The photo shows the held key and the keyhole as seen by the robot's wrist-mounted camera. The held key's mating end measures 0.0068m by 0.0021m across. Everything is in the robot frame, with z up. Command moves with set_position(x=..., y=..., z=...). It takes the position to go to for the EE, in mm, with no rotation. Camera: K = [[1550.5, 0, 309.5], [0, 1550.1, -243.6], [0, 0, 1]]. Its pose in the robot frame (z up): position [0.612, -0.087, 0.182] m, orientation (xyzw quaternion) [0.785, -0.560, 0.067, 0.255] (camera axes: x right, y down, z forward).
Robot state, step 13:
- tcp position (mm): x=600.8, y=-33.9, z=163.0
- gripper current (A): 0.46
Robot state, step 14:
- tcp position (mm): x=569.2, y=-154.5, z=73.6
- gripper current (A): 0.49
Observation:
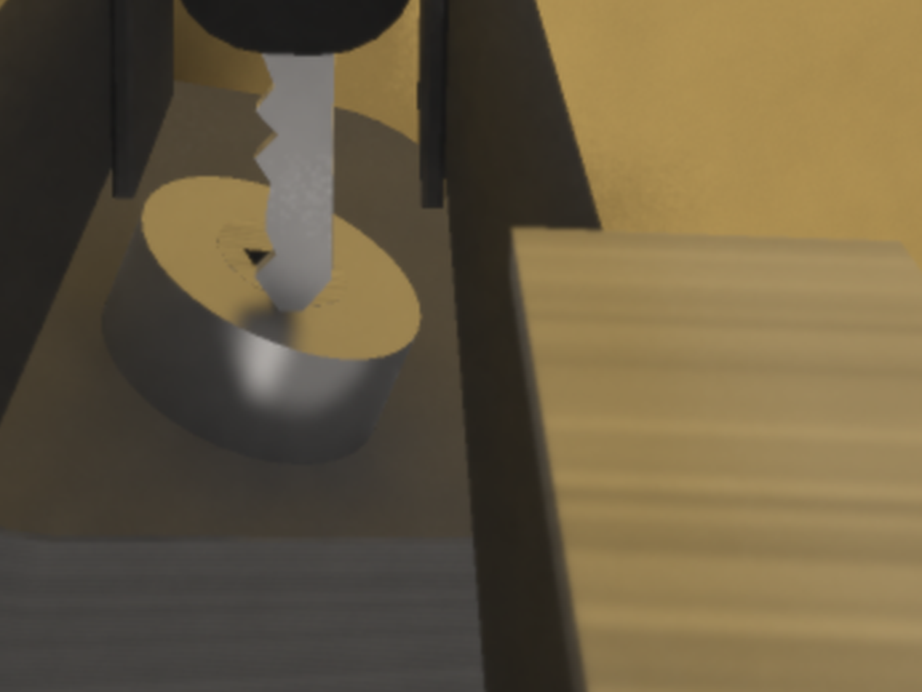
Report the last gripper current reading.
0.49 A
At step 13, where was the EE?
x=600.8, y=-33.9, z=163.0
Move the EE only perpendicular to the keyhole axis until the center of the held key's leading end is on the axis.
set_position(x=569.2, y=-157.0, z=66.2)
